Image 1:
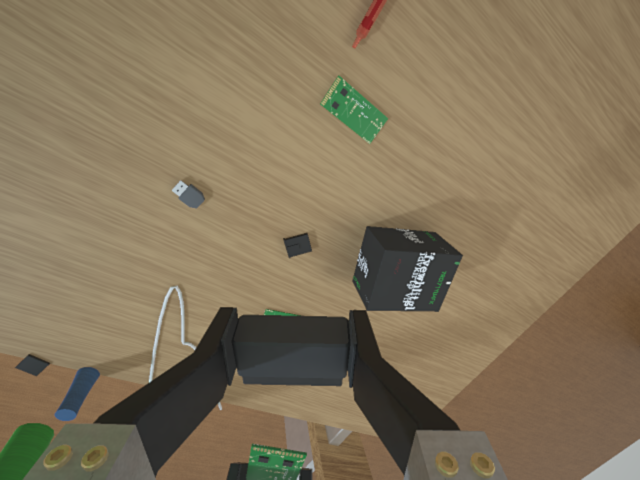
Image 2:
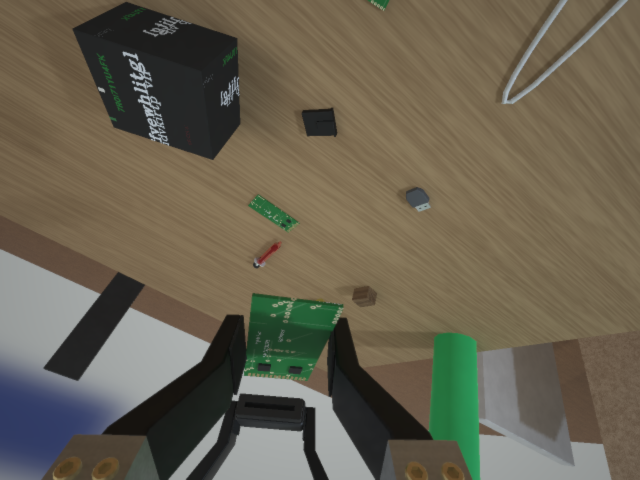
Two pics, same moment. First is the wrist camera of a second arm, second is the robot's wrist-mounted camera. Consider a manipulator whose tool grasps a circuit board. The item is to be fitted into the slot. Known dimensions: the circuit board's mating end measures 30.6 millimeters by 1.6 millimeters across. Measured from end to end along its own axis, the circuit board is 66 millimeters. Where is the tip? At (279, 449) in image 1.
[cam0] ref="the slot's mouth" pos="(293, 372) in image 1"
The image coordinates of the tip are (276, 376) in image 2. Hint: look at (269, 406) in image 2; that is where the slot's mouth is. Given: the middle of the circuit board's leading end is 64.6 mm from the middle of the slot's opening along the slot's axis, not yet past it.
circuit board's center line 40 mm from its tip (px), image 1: (271, 476)
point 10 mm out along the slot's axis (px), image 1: (294, 386)
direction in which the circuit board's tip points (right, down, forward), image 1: [0.20, -0.79, -0.58]
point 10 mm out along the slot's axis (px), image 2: (268, 402)
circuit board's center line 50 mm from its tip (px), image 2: (291, 325)
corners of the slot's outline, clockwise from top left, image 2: (245, 401), (294, 405), (294, 411), (244, 406)
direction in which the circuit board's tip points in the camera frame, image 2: [-0.21, 0.68, 0.70]
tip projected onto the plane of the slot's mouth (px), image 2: (283, 410)
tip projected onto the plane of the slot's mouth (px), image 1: (272, 376)

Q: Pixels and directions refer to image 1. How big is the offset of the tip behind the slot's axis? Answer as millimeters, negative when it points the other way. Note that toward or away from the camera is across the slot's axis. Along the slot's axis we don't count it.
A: 0

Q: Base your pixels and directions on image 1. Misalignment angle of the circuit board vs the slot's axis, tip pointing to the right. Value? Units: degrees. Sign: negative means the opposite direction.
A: 9

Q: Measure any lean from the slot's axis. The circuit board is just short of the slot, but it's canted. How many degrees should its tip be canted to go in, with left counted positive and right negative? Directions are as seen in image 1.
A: +9°

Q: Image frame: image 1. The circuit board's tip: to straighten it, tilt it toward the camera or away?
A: Away, by 5°.

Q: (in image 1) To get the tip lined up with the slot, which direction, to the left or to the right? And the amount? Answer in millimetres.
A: right, 9 mm

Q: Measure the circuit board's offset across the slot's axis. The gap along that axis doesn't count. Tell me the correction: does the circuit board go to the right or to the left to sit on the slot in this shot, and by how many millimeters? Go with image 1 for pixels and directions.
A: To the right, 9 millimeters

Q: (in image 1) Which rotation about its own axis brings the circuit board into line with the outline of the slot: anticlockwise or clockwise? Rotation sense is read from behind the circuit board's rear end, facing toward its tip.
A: clockwise

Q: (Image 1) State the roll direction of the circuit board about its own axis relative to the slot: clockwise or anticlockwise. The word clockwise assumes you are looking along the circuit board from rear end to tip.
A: anticlockwise

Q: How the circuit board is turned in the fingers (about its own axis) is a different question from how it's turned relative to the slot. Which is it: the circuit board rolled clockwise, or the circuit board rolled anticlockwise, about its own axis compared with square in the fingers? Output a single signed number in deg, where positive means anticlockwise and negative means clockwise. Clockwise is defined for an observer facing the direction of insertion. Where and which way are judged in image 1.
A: 0

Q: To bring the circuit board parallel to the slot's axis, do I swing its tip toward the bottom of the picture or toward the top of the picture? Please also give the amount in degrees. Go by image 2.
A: up, 3°

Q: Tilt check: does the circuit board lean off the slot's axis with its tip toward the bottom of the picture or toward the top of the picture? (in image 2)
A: down
